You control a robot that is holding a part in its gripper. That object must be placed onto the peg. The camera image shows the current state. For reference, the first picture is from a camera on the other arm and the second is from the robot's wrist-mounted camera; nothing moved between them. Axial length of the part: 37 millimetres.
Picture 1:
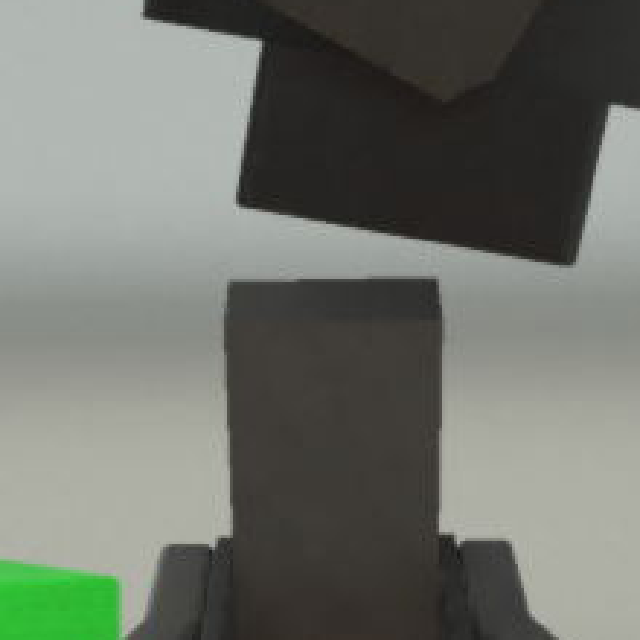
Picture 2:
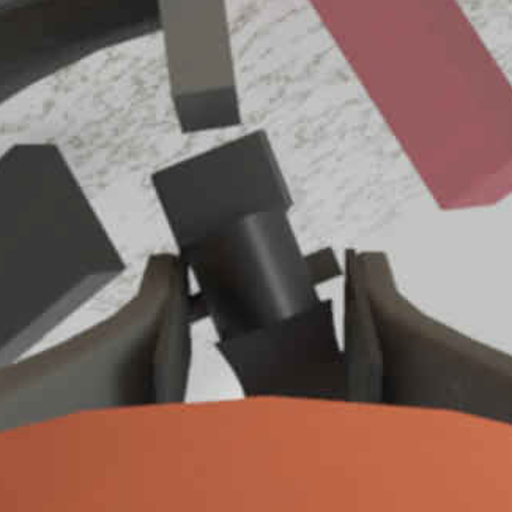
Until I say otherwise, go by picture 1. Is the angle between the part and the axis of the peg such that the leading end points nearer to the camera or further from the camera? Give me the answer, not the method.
nearer
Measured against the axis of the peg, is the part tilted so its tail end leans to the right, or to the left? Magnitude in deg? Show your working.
Leading end at (402, 228)
10 mm back along its center line: (431, 74)
If it were straight, that would be at (403, 77)
The difference has a component of 29.4 px to the right
At about 15.4 px/mm, that's 29.4 / 15.4 = 1.9 mm
Its tail end leans asin(1.9 / 10) = 11° that way, so its leading end points to the left
Answer: right, 11 degrees
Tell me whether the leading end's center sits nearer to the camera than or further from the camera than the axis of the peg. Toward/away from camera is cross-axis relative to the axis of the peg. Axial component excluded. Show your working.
Picture 1: leading end at (402, 228), peg at (333, 300)
Picture 2: leading end at (206, 162), peg at (207, 111)
Let g be the gap along the axis, d the offset away from picture 1's camera, and s the offset to the right in picture 1
s ≈ 4.7 mm
In picture 1 it looks 4.6 mm out along the axis: 0.94 g + 0.35 d - 0.01 s = 4.6
In picture 2 it looks -1.1 mm across the axis (right is positive): 1.0 d + 0.01 s = -1.1
Solving: g = 5.4 mm, d = -1.1 mm
Answer: nearer
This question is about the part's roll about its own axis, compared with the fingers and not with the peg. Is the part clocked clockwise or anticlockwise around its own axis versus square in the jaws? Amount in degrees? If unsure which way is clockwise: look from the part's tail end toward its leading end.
clockwise, 3 degrees
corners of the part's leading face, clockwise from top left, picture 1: (243, 191), (554, 247), (577, 269), (233, 206)
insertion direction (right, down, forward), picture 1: [0.03, 0.85, 0.53]
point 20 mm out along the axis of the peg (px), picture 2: (226, 257)
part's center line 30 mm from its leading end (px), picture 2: (287, 368)
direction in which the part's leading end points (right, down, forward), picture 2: [-0.37, -0.93, -0.03]
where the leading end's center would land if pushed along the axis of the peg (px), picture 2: (201, 124)
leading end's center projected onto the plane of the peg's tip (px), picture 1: (401, 305)
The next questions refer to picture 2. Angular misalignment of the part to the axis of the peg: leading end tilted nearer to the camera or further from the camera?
nearer
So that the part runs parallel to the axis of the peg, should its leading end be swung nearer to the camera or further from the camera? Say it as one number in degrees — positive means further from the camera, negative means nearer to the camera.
11
